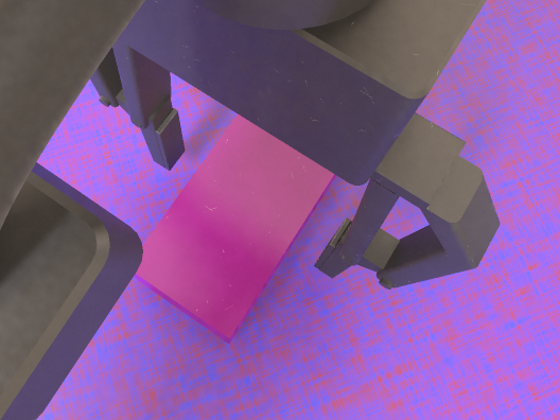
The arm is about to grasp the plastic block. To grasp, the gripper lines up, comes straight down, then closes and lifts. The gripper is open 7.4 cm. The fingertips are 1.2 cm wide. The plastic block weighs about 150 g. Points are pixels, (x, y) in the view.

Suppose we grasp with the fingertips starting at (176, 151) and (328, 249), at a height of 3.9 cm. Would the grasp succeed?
No
